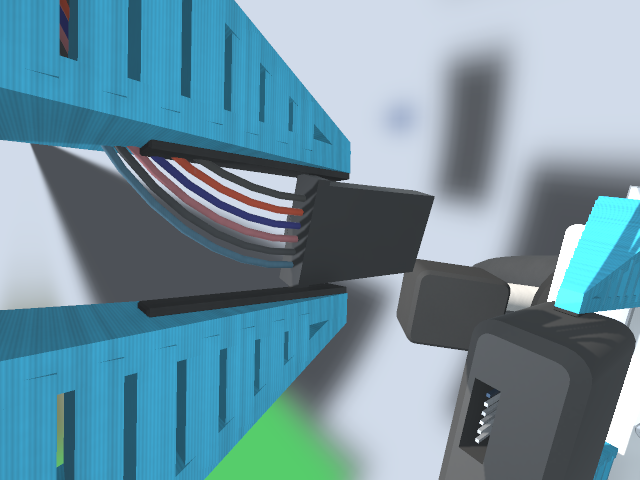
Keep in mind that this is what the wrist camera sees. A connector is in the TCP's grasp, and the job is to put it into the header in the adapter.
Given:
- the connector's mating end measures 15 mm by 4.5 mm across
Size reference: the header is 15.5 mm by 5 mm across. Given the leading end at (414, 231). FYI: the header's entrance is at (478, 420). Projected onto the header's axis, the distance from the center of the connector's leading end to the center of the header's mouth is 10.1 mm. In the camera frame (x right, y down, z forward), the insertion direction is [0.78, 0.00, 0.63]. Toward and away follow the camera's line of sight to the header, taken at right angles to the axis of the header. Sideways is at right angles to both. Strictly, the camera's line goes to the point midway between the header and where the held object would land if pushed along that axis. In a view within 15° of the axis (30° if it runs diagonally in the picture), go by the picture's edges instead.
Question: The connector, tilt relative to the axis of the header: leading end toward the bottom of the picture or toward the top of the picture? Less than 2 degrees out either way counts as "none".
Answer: none

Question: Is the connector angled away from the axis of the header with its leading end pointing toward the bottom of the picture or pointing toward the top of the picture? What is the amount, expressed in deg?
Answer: 1 degree up

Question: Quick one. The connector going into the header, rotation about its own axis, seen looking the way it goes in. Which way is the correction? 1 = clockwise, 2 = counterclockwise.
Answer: 2

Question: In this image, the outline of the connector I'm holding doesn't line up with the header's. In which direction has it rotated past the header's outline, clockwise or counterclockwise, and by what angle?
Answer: Clockwise, 7°.

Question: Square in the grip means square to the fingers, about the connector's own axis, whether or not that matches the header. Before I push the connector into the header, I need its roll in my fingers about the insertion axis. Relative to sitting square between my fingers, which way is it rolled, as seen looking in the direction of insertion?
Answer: Clockwise

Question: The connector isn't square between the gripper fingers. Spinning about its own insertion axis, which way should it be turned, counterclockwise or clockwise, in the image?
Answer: counterclockwise

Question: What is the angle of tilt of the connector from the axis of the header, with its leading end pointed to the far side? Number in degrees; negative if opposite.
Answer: -1

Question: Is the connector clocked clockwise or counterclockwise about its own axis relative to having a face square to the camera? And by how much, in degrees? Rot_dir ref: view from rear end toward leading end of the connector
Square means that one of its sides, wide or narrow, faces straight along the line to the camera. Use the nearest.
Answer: 19 degrees clockwise
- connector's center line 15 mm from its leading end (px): (359, 232)
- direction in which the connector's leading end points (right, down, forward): [0.78, -0.02, 0.62]
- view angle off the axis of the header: 36 degrees
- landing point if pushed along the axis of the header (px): (444, 232)
